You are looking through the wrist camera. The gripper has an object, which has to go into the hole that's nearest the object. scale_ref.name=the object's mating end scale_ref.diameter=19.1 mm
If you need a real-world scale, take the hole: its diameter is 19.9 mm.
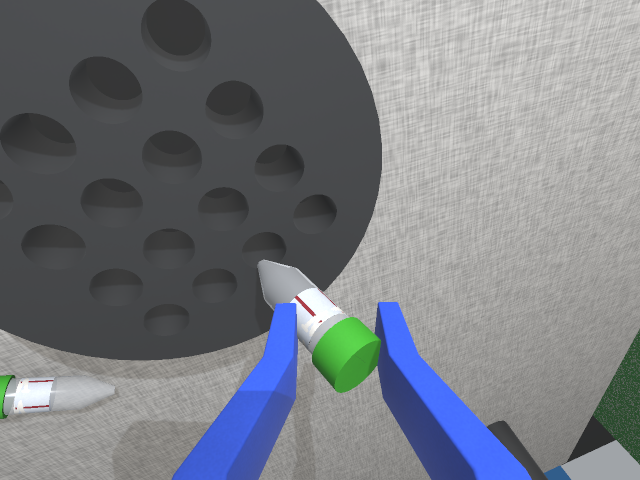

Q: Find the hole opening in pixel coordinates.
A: (264, 251)

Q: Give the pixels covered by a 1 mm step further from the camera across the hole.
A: 1.8

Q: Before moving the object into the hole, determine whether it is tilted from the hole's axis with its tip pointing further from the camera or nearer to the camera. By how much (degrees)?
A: nearer, 6°

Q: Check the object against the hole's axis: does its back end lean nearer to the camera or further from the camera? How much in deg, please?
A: further, 6°

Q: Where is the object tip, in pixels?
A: (262, 264)

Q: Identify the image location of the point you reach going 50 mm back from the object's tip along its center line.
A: (332, 337)

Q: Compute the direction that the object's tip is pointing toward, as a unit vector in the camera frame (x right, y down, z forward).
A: [-0.61, -0.50, 0.62]

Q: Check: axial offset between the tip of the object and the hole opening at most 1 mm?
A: yes

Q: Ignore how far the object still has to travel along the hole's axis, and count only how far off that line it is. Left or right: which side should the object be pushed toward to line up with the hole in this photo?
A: right

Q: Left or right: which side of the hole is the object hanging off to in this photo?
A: left

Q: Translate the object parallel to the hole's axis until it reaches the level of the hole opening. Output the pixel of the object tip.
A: (261, 262)

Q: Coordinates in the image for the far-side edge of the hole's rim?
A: (269, 267)

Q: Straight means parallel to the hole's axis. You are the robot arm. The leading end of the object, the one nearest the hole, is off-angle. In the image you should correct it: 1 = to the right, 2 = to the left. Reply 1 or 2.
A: 1

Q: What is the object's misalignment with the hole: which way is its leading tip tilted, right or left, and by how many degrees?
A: Left, 19 degrees

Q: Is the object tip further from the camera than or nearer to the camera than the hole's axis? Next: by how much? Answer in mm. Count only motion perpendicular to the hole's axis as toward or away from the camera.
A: further, 5.9 mm

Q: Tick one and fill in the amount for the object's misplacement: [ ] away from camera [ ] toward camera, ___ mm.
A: Away from camera, 5.9 mm

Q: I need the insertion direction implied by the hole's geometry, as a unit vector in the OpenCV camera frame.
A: [-0.30, -0.55, 0.78]

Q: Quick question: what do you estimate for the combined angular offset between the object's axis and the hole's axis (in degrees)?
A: 20°
